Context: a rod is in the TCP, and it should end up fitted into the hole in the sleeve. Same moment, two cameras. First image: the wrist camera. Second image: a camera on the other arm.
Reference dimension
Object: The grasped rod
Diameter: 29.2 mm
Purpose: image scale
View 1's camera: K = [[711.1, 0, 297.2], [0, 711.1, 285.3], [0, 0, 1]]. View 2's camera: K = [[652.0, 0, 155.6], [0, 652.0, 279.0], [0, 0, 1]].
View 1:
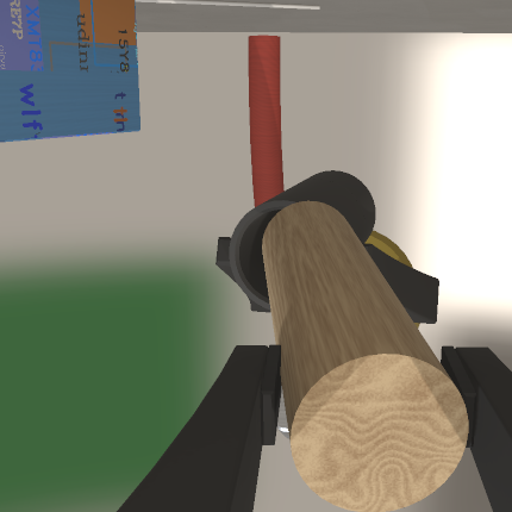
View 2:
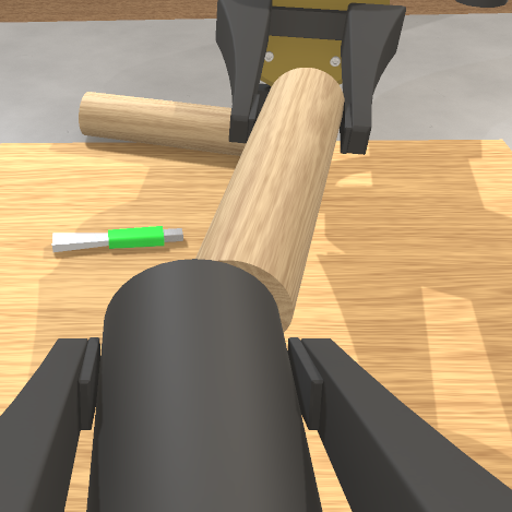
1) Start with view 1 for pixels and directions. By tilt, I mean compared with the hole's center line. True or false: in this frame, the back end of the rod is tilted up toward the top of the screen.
False
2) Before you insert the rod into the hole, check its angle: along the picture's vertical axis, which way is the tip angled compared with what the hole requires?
Up
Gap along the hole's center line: 18 mm
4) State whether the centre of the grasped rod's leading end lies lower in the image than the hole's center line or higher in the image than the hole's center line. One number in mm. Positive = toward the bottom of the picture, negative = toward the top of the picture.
-9
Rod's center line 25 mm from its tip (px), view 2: [256, 246]
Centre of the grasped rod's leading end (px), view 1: [308, 246]
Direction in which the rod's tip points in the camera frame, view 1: [-0.09, -0.32, 0.94]
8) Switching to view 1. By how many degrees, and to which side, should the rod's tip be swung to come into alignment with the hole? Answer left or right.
18 degrees, right
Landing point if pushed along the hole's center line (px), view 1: [320, 235]
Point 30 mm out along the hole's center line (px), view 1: [259, 279]
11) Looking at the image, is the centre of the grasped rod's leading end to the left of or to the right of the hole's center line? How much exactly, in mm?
Right, 13 mm
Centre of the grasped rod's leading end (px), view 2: [236, 304]
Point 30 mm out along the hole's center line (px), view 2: [186, 251]
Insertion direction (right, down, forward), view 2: [0.00, 0.63, -0.78]
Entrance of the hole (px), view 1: [284, 257]
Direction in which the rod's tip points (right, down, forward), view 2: [-0.31, 0.64, -0.70]
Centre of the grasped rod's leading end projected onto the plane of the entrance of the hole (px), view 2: [244, 355]
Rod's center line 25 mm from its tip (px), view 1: [317, 269]
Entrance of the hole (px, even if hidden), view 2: [191, 328]
